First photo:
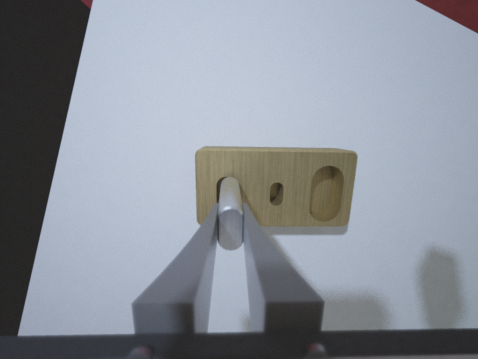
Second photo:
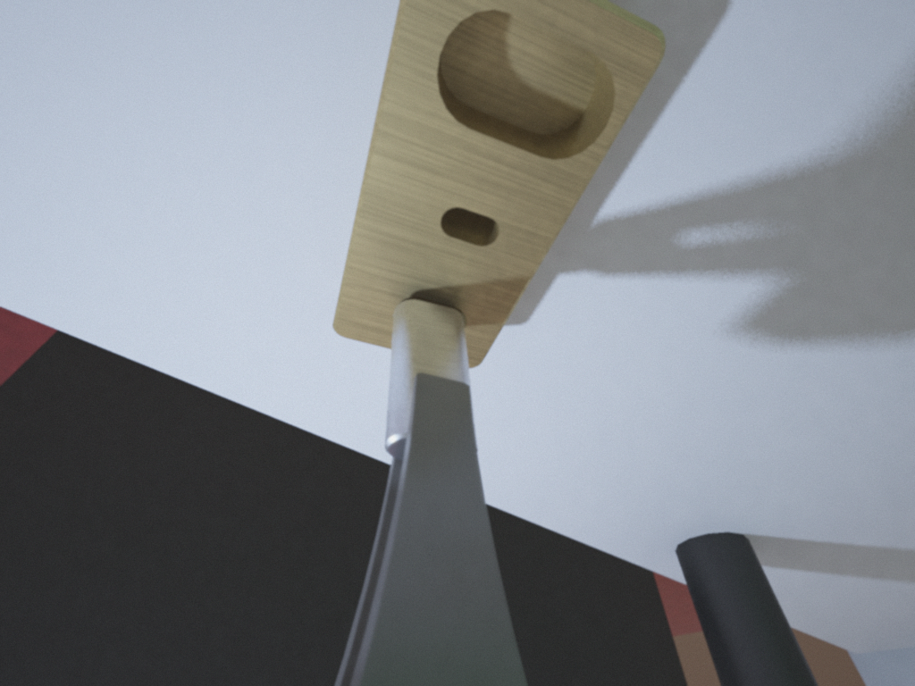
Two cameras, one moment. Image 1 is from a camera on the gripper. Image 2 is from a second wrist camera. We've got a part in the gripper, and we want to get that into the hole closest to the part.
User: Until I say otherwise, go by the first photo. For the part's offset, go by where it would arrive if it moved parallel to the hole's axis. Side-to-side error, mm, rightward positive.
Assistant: 3 mm

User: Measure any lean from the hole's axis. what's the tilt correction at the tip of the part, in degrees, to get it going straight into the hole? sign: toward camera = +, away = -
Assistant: -4°

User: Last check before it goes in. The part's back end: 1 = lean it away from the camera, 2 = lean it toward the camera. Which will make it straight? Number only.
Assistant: 2

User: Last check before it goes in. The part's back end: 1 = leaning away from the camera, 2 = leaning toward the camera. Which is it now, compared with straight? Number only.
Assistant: 1

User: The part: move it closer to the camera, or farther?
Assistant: Farther

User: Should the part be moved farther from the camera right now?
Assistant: Yes

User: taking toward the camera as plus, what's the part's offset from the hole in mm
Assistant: +2 mm
